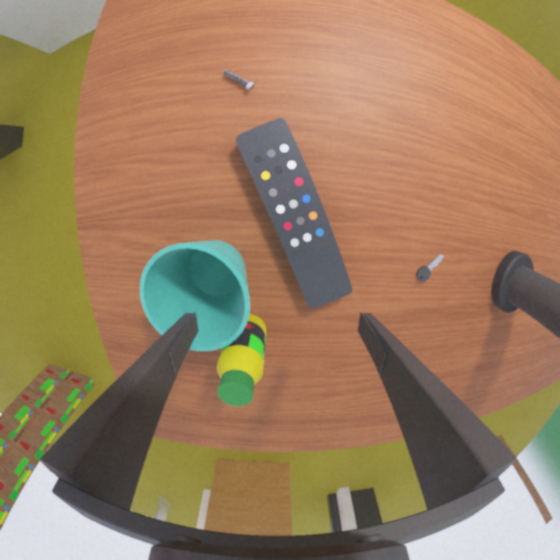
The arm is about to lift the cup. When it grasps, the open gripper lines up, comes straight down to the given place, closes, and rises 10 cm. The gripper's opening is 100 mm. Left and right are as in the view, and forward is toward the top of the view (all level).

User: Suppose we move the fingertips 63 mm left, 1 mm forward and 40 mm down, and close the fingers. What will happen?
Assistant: It's held firmly, and lifts cleanly.

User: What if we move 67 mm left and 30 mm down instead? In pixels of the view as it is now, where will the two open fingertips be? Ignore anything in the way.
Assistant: (132, 299) and (254, 302)

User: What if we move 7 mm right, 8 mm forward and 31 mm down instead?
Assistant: (217, 291) and (356, 291)

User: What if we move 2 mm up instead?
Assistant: (196, 323) and (359, 323)

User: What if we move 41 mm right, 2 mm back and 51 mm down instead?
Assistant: (266, 293) and (385, 292)
